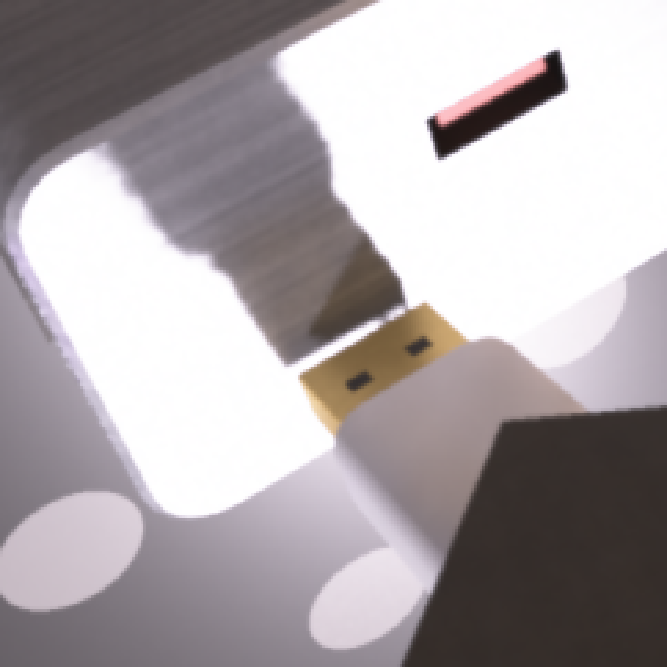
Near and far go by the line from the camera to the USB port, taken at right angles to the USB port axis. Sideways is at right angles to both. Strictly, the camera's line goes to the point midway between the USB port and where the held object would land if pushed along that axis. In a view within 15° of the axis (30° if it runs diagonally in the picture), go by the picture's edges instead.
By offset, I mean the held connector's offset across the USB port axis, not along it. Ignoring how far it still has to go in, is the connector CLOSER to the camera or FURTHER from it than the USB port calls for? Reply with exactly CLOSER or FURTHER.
FURTHER
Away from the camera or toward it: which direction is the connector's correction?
Toward the camera.
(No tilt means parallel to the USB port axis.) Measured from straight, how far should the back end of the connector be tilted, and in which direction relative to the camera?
14°, away from the camera
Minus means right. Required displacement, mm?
-20.5 mm
